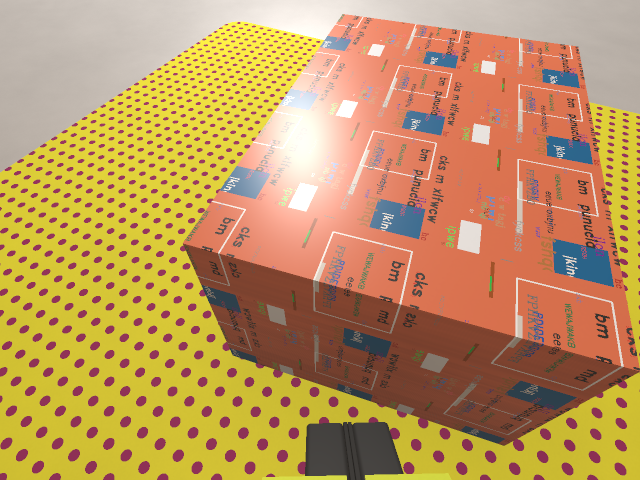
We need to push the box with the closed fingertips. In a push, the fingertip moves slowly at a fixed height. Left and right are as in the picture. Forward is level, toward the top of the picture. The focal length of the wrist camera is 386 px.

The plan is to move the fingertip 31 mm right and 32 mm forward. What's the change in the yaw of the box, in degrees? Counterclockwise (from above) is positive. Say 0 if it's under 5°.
10

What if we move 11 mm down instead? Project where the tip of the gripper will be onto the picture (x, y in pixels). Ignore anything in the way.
(345, 443)

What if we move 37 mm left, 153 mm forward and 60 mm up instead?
(257, 36)

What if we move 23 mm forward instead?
(344, 368)
